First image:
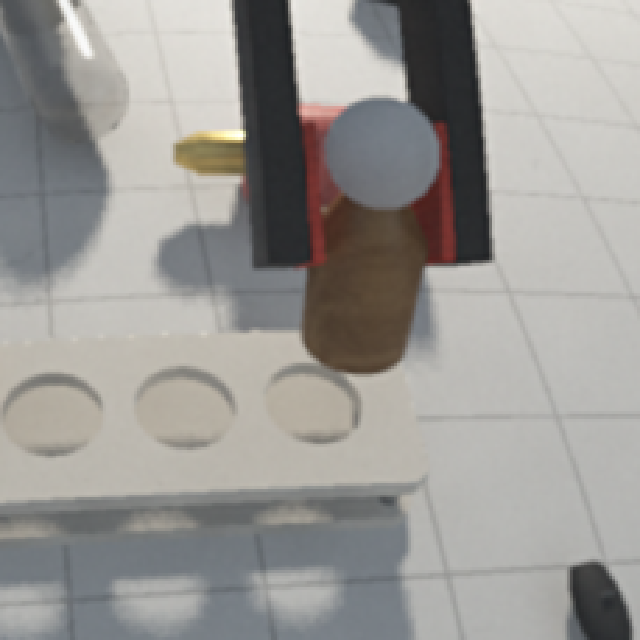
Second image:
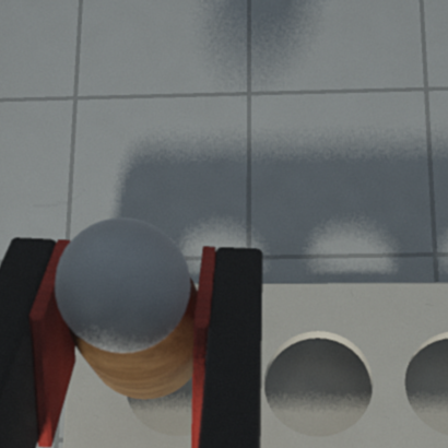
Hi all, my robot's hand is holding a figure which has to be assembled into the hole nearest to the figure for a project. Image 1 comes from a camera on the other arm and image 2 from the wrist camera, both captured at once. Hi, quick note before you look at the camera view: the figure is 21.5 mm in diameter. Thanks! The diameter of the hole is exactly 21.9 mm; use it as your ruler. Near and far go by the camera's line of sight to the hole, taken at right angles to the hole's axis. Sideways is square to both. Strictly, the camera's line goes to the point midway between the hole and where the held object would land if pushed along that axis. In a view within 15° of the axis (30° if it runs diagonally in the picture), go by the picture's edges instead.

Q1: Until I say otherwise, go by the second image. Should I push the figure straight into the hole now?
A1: Not yet. Tilt the figure's back end 7° away from the viewer, pivoting on its bottom. Shift the figure 2.6 mm to the right and 3.1 mm toward the viewer. Then push it straight in.

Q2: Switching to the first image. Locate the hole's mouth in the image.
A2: [313, 402]

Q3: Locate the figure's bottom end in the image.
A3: [353, 338]

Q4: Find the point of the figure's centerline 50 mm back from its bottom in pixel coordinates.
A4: [386, 122]

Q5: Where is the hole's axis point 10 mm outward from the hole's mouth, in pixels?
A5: [322, 374]

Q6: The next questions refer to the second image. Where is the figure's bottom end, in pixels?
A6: [145, 341]

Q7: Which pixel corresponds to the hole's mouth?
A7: [178, 382]

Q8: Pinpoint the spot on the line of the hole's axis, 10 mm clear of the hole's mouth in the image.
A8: [173, 369]

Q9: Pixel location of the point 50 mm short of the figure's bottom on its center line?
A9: [118, 275]

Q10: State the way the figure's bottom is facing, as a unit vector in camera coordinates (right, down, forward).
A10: [0.00, 0.19, 0.98]

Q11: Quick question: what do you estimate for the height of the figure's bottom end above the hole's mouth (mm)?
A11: 23.6 mm

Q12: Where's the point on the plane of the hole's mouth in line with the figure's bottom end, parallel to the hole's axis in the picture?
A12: [161, 374]

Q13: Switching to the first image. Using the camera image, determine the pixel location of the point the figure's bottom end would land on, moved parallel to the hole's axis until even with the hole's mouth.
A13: [331, 408]

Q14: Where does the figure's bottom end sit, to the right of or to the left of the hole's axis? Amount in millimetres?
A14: right, 4.0 mm

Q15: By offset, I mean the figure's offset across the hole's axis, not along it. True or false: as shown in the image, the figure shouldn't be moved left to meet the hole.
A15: False

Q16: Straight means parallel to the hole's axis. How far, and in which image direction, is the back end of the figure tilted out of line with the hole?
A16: 6° to the left

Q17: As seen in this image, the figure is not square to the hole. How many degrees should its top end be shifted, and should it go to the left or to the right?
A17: 6 degrees, to the right
